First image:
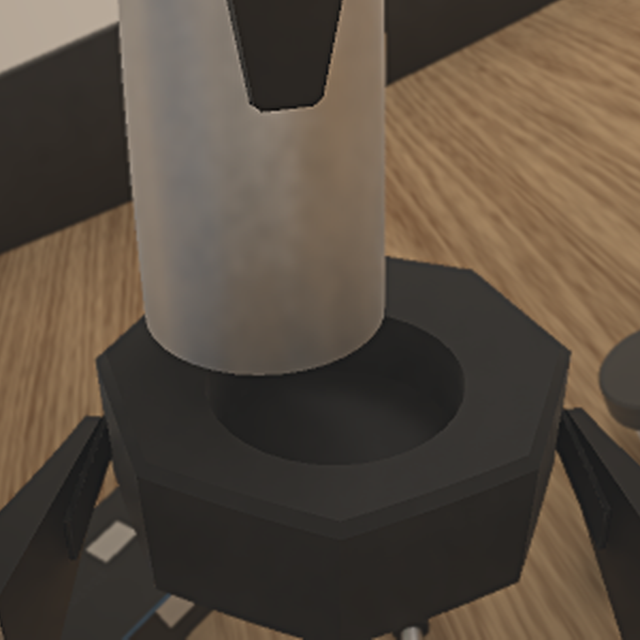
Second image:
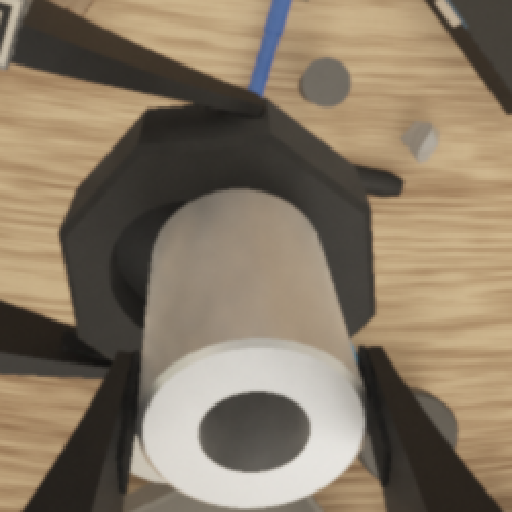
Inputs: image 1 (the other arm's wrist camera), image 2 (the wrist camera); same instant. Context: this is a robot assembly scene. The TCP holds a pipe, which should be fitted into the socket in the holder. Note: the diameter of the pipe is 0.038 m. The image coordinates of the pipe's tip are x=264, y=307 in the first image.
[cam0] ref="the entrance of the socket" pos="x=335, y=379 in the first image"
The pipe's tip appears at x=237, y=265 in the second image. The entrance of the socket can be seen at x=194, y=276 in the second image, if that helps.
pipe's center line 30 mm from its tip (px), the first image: x=256, y=135
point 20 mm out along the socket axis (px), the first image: x=335, y=276
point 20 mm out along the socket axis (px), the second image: x=191, y=320
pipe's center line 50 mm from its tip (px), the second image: x=250, y=397
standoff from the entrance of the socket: 9.8 mm
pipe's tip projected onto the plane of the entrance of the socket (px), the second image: x=236, y=245
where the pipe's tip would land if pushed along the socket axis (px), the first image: x=266, y=354
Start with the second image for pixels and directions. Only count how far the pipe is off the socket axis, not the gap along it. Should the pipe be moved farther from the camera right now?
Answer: Yes
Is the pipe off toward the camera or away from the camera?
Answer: toward the camera
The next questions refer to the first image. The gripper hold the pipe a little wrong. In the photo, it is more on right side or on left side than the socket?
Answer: Left side
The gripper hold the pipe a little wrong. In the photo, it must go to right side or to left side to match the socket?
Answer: Right side
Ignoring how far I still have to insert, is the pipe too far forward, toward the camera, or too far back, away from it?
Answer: It's too far back.
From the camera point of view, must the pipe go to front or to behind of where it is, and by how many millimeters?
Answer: To front, 7.2 mm
